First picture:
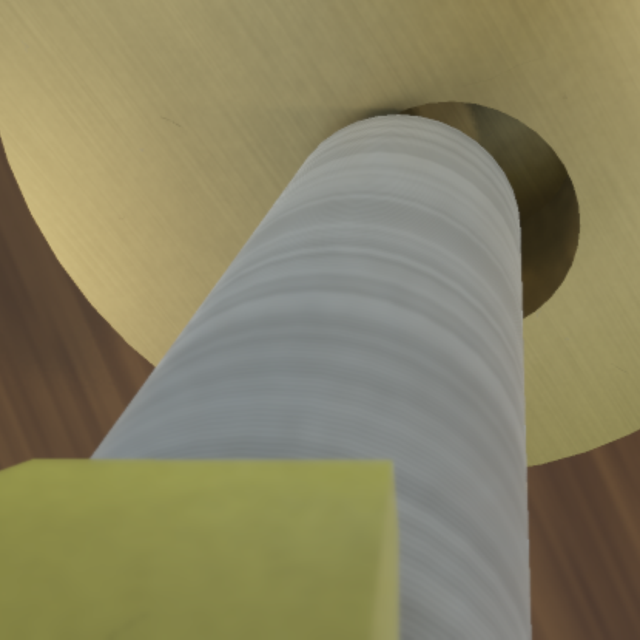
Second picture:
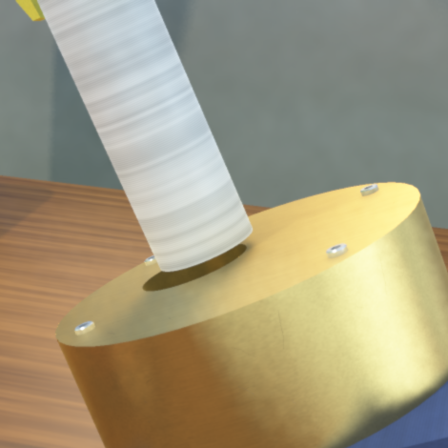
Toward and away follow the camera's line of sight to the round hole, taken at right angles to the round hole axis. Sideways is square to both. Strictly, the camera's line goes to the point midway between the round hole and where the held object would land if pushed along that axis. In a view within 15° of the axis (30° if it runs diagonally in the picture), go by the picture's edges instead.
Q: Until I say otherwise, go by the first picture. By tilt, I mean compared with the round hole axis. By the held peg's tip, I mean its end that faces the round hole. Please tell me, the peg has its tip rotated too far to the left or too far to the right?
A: Too far to the left.

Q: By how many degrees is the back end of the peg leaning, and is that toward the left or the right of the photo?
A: 2°, toward the right.

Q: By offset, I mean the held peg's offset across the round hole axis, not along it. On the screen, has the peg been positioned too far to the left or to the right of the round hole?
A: It has been positioned too far to the left.

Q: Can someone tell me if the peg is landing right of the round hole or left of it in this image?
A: It's landing left of it.

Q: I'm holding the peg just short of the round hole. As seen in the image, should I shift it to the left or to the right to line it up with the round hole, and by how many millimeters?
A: To the right, 6 mm
